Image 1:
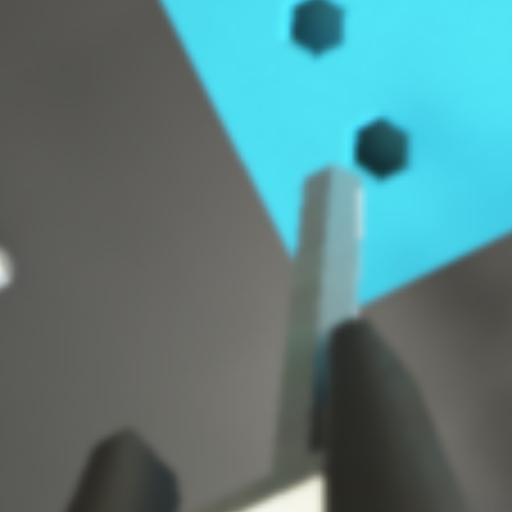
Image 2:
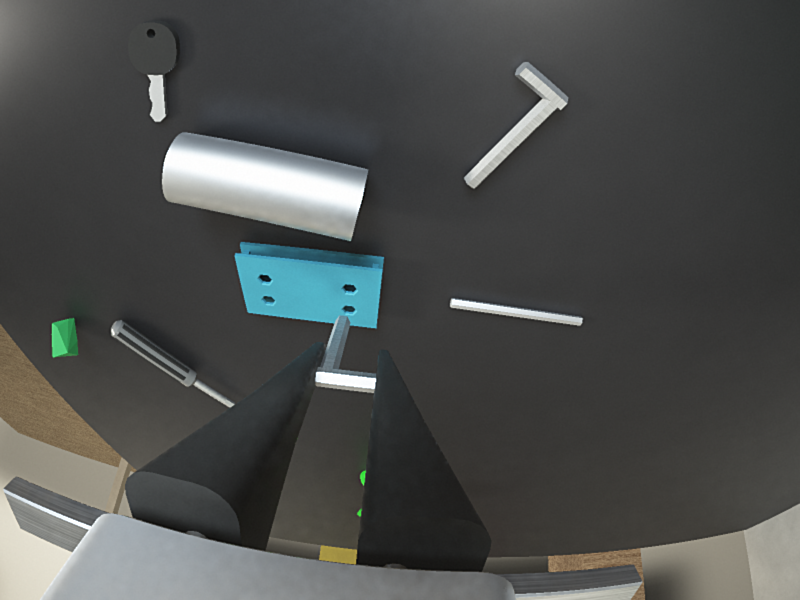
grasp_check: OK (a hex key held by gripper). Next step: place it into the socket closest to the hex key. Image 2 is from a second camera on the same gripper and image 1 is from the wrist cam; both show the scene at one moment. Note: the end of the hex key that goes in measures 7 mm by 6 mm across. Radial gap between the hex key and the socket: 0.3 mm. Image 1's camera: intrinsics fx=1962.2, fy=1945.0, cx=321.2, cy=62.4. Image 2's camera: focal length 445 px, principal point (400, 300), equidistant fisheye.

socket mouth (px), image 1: (377, 148)
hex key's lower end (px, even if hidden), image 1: (333, 189)
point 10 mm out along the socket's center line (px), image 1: (354, 156)
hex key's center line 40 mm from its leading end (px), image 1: (314, 427)
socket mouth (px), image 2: (349, 289)
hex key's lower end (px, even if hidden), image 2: (343, 321)
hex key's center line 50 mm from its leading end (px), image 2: (326, 377)
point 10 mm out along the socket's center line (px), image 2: (346, 305)
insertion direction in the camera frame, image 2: [0.06, -0.75, 0.66]
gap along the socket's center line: 22.1 mm
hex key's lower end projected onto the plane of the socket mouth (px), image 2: (349, 286)
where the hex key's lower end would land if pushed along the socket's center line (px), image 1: (387, 169)

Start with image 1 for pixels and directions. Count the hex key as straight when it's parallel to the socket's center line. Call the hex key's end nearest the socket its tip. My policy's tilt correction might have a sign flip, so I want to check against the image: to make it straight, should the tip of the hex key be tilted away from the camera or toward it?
The tip should be tilted toward the camera.

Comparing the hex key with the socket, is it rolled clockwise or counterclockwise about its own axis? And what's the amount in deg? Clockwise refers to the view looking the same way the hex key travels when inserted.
0 degrees

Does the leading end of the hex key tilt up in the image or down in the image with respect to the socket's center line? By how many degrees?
up, 27 degrees
